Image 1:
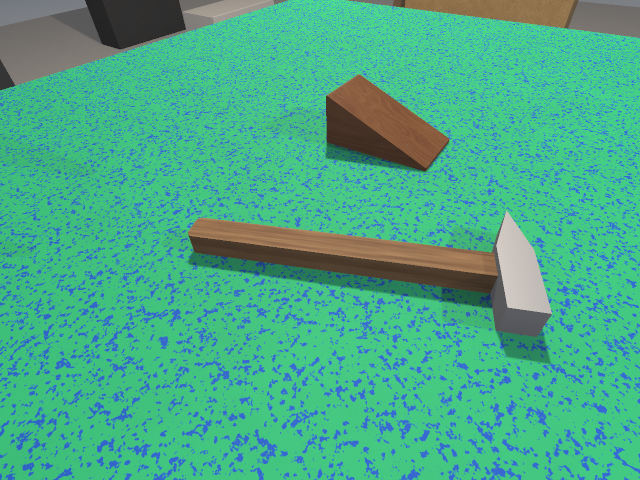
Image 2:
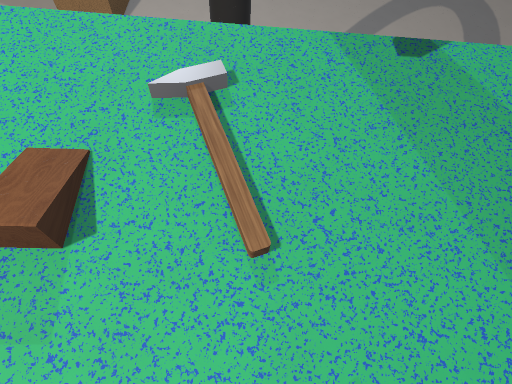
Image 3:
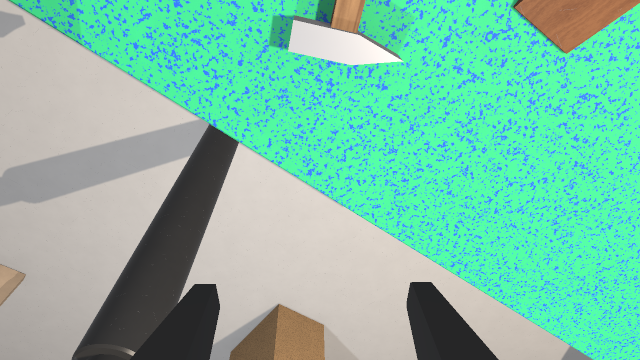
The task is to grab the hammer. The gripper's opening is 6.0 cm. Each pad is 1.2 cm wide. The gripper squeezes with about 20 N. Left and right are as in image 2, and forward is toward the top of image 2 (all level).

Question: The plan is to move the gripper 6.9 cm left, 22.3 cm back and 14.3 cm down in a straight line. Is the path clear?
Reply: Yes
